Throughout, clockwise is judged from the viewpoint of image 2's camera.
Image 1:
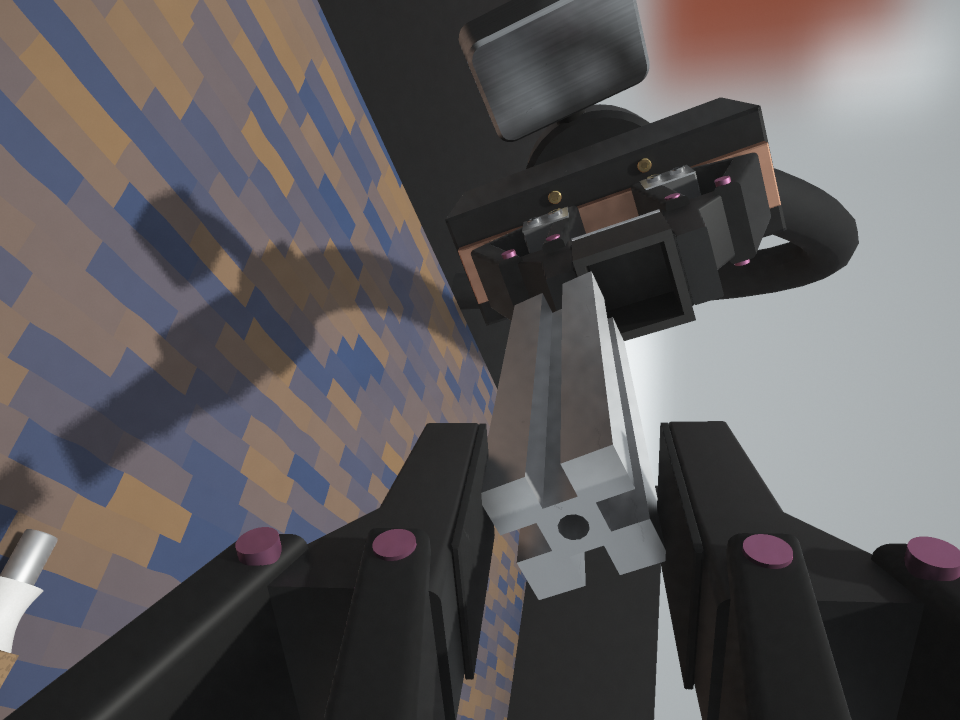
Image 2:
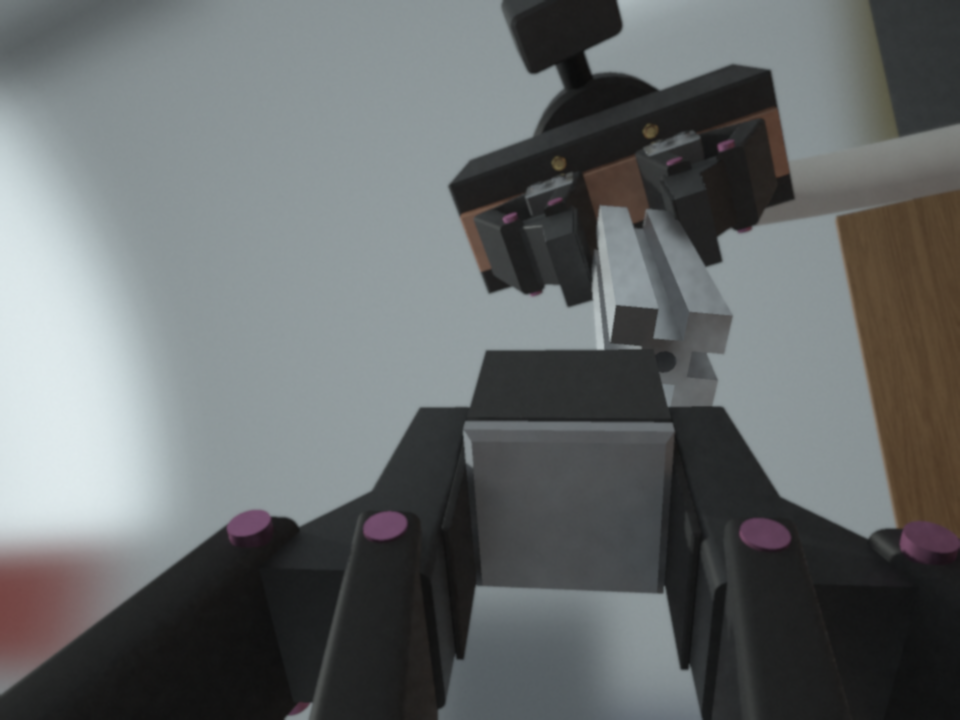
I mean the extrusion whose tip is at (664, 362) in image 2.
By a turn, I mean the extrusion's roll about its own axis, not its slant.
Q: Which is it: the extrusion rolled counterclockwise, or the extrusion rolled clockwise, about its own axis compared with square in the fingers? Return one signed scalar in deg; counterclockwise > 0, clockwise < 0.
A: -23
